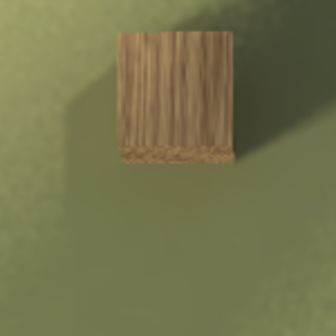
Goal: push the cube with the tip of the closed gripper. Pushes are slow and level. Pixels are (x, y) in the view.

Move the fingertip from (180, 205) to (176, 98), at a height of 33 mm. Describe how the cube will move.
It slides along with almost no turn.

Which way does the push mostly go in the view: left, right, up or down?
up
